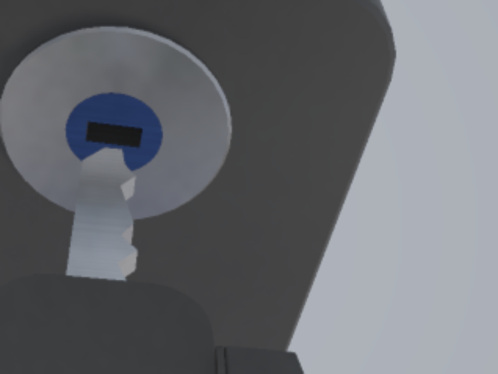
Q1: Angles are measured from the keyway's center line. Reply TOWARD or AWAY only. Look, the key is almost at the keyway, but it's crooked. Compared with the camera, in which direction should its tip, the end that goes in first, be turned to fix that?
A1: TOWARD

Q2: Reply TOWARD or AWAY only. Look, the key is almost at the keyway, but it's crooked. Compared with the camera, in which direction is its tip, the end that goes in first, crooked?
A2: AWAY

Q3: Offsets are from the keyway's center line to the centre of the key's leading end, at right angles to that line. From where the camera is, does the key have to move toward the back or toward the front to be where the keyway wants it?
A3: back
